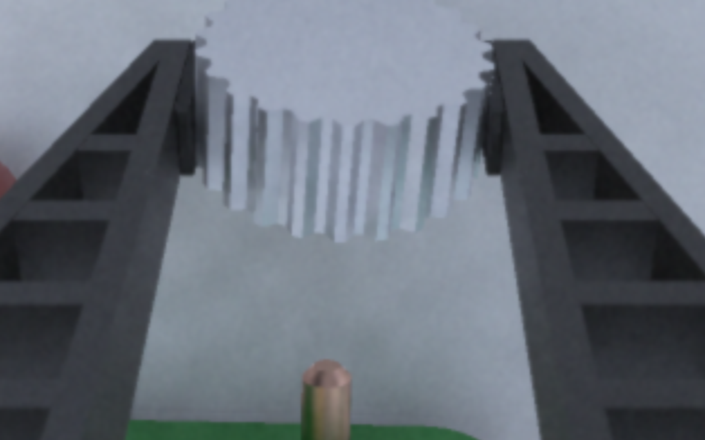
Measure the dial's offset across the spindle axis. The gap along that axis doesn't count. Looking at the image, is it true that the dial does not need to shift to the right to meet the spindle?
Yes

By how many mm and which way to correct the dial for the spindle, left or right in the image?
0.6 mm left

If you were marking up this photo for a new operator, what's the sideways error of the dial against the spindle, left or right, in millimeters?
Right, 0.6 mm

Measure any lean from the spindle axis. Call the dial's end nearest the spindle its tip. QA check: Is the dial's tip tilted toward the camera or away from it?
The tip is tilted 18° away from the camera.

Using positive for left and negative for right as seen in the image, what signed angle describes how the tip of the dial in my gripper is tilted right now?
2°

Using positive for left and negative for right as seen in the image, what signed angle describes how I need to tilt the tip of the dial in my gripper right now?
-2°

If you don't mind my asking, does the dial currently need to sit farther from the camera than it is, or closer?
farther

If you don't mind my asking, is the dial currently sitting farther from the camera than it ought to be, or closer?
closer
